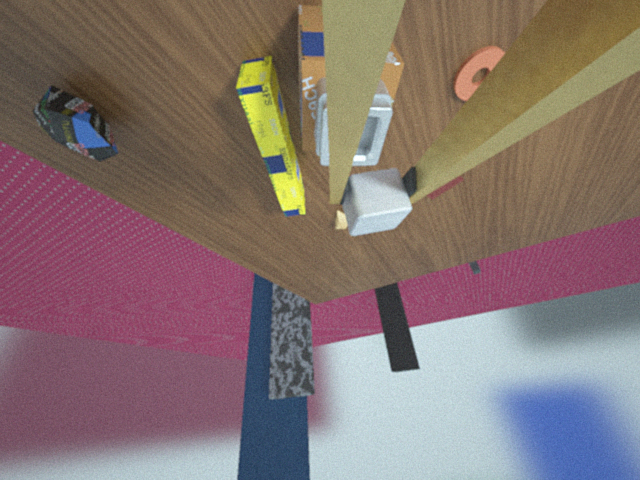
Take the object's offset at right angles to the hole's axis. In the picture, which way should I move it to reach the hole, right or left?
left
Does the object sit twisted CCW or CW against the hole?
It sits twisted 3° CCW.
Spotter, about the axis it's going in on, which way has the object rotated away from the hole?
Counterclockwise
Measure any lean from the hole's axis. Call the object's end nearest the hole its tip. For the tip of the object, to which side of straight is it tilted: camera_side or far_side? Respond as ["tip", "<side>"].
["tip", "camera_side"]
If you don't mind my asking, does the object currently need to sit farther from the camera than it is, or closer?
farther
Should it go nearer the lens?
No
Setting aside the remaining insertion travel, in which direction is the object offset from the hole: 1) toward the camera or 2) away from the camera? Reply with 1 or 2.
1
